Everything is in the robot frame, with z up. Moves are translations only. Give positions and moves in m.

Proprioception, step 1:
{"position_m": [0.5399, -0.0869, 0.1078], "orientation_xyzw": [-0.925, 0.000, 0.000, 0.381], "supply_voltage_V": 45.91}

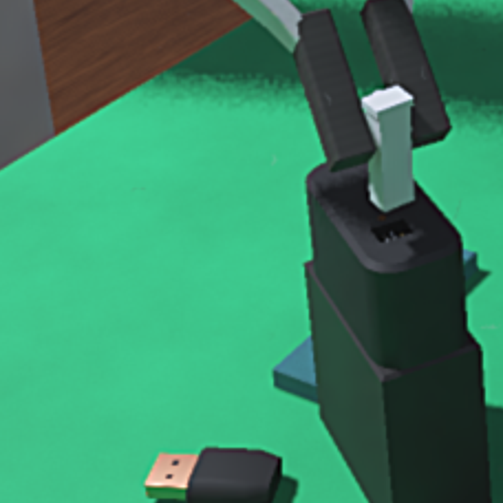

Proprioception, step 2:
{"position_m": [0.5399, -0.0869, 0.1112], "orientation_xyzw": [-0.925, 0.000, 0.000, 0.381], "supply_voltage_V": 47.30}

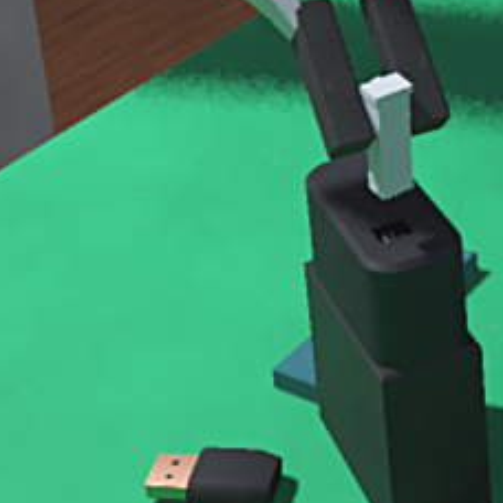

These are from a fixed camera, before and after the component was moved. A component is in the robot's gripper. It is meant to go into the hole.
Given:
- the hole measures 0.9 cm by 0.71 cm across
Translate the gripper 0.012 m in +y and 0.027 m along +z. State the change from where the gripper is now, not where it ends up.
[0.0000, 0.0120, 0.0270]
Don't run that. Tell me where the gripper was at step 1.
[0.5399, -0.0869, 0.1078]
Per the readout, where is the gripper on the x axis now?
0.5399
